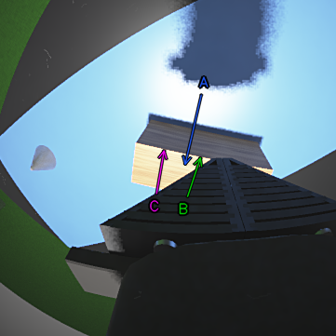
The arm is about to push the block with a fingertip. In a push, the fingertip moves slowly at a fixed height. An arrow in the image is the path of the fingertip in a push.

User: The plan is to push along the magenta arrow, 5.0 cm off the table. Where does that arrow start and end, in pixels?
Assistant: From (156, 193) to (164, 150)

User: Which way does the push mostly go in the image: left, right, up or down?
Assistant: up

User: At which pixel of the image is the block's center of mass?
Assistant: (201, 161)

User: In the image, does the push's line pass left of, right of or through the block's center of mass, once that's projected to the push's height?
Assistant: Left of it

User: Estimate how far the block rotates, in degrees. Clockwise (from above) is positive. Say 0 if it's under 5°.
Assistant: 33
